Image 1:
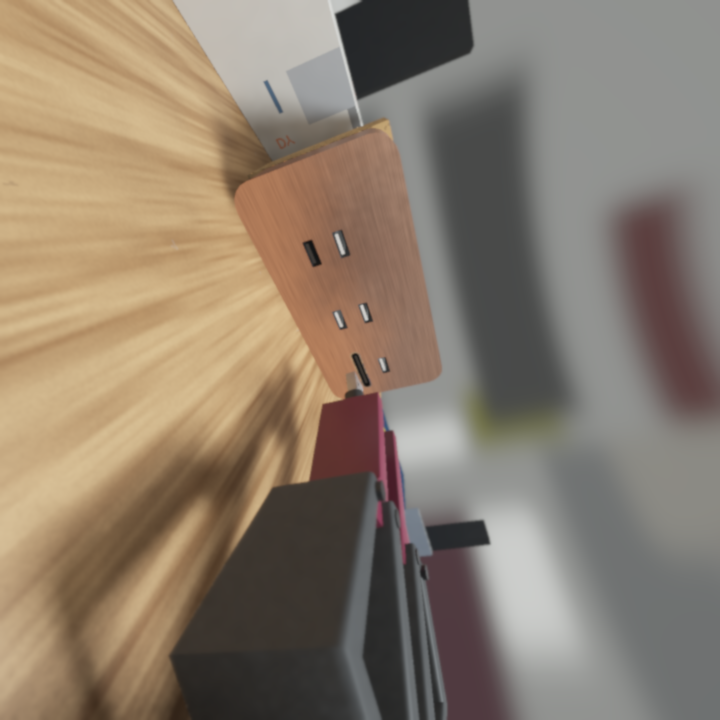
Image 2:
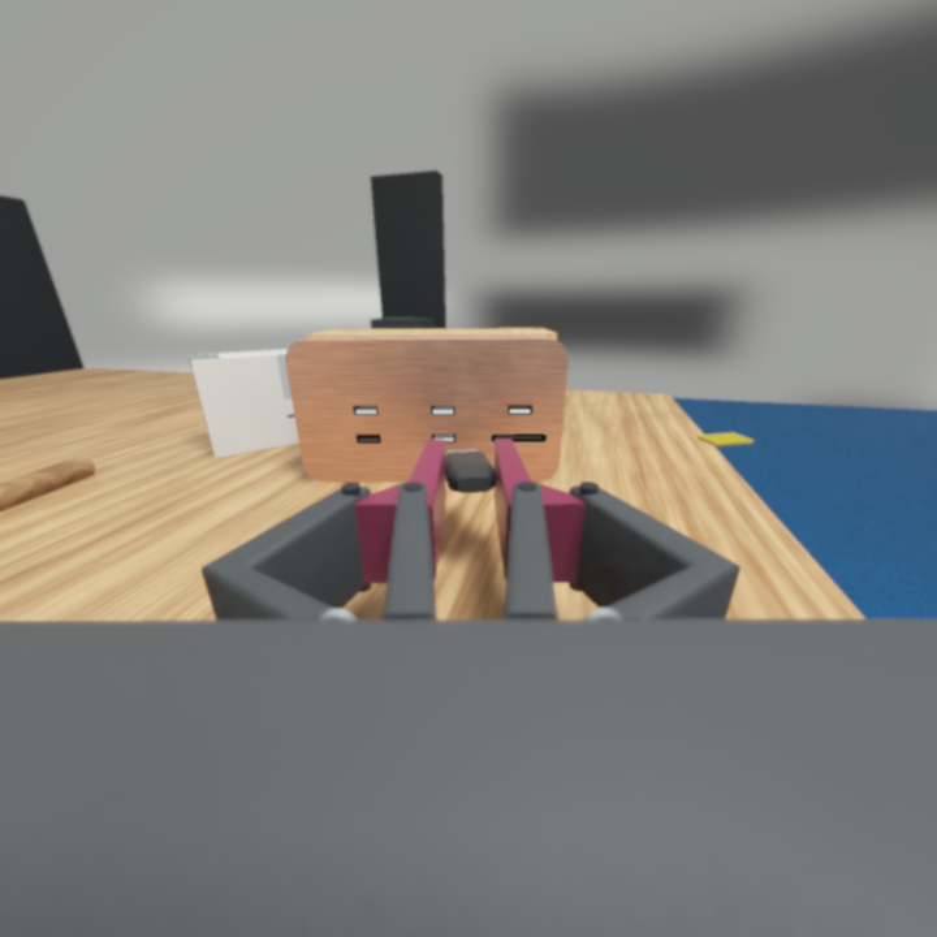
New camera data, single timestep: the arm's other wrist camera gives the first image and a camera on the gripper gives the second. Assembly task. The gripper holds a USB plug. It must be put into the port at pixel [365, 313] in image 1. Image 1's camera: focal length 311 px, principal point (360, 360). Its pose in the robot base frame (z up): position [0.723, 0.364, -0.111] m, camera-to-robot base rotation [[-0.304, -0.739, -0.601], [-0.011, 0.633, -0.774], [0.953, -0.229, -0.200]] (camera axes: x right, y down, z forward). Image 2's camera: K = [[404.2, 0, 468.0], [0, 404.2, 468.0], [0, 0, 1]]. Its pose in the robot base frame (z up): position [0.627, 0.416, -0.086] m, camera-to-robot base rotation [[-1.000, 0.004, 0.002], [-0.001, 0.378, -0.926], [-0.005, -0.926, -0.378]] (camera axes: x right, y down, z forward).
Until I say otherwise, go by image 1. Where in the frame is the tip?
(354, 380)
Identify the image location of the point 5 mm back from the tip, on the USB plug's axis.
(355, 388)
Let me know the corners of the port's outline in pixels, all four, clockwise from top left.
(357, 304), (366, 302), (373, 321), (364, 323)
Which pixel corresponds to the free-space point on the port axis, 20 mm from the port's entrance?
(365, 334)
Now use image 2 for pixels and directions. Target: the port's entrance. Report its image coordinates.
(442, 410)
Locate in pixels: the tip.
(462, 454)
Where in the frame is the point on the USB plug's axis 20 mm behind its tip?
(467, 467)
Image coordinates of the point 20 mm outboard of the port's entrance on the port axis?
(440, 421)
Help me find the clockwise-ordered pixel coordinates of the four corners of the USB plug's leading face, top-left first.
(447, 449), (476, 448), (476, 459), (447, 460)
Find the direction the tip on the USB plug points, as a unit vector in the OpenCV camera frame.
[-0.11, -0.27, 0.96]
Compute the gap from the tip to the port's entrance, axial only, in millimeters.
39.5
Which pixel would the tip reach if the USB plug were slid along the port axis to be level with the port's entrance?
(463, 427)
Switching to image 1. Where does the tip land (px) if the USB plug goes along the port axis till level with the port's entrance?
(355, 332)
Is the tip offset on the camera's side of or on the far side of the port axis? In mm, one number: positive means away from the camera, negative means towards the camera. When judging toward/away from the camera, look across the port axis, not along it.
+12.5
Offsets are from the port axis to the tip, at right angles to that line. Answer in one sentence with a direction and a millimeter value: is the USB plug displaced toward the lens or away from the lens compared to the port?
It is displaced 12.5 mm away from the lens.
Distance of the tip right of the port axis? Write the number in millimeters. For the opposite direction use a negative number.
-5.3
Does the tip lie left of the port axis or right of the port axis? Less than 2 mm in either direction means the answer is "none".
left
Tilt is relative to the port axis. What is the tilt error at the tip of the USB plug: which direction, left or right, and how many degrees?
Left, 8°
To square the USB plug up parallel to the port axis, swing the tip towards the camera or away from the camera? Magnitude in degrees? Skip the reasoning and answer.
4 degrees away
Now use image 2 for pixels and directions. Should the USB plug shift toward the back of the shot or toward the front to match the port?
Toward the front
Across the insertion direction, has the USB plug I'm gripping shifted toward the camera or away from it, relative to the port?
It has shifted away from the camera.
